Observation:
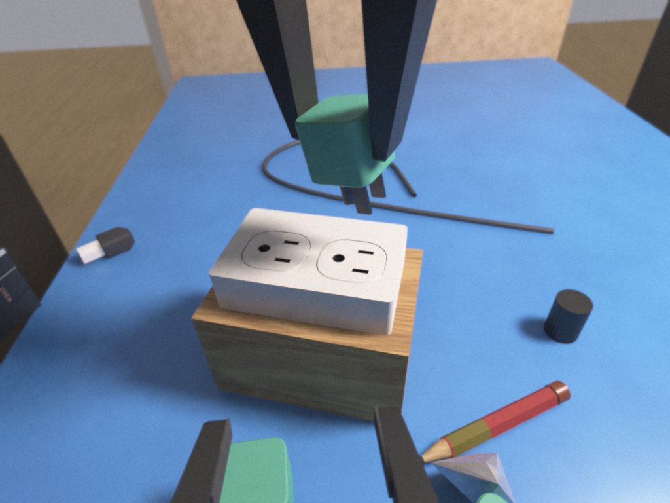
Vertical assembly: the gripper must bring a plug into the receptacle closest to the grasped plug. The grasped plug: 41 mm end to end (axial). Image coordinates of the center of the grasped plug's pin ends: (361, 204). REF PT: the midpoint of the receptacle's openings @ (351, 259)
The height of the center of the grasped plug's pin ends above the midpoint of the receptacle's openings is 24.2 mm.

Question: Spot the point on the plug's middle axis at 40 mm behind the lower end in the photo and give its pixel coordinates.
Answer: (340, 110)
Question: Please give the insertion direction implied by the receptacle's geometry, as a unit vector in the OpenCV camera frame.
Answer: [0.03, 0.76, 0.65]
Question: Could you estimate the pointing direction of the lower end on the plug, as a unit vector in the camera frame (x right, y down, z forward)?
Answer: [0.23, 0.79, 0.57]
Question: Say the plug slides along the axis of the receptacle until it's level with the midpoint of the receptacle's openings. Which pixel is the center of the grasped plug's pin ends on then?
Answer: (361, 249)
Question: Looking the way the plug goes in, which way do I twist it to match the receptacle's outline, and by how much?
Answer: Counterclockwise, 18°
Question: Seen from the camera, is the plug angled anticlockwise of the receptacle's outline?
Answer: No
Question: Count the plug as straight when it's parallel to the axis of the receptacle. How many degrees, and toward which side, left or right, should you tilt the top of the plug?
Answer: 12 degrees, right
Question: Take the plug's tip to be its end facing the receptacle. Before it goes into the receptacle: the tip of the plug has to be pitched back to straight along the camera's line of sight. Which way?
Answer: Away from the lens
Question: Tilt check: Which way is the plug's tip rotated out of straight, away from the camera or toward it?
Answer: The tip is rotated 4° toward the camera.
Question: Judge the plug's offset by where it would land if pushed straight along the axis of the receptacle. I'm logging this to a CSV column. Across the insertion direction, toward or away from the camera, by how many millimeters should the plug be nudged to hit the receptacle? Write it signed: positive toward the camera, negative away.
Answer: 7.5
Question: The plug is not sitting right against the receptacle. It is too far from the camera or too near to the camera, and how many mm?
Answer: Too far from the camera, by 7.5 mm.
